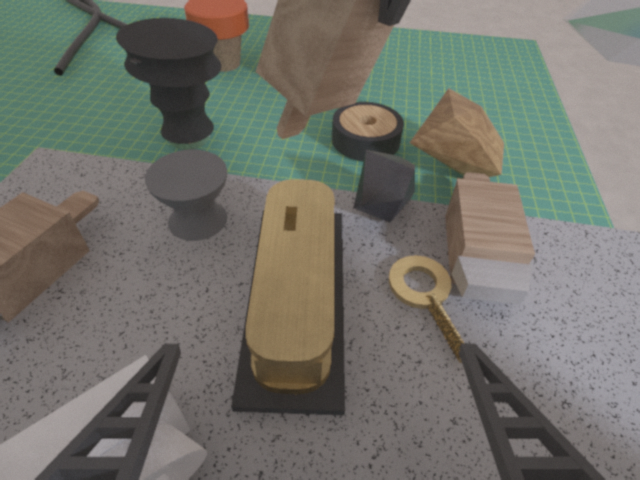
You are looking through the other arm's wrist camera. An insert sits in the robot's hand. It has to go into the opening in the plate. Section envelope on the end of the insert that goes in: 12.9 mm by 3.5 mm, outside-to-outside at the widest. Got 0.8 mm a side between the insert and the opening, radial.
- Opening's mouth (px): (290, 218)
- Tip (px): (288, 135)
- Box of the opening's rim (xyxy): [283, 206, 297, 231]
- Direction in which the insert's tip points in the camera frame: [-0.37, 0.64, 0.67]
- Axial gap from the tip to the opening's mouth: 31.1 mm
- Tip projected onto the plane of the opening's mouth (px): (290, 196)
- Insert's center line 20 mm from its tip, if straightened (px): (286, 86)
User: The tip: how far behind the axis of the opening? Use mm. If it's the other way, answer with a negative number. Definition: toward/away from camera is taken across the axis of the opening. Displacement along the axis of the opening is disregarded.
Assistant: 13.7
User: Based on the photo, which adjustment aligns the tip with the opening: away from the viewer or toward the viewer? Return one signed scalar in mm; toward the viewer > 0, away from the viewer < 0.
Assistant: 13.7
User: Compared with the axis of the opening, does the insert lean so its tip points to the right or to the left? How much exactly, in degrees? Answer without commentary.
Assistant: 20° left
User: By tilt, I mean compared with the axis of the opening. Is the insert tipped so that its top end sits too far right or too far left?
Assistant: right
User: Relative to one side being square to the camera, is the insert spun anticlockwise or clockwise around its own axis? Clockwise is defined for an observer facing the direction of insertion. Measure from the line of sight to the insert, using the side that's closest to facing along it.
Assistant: Clockwise
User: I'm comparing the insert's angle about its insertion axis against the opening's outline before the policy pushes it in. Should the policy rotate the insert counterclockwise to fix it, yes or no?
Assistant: Yes.
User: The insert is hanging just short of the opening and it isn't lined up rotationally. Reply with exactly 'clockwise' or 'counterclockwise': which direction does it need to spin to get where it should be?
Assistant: counterclockwise
